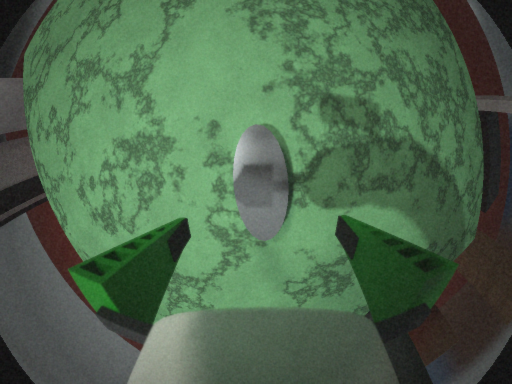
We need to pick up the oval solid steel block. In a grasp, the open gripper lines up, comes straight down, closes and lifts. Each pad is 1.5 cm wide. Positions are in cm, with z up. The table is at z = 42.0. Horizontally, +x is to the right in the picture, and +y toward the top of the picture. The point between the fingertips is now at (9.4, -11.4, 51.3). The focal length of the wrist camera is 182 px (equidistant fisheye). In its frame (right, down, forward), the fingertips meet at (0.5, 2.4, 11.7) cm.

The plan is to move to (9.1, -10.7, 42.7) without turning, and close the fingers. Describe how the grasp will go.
It's held firmly, and lifts cleanly.

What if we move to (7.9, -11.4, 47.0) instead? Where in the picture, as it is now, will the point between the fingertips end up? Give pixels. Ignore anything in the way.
(245, 203)

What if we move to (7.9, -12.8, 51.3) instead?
(241, 245)
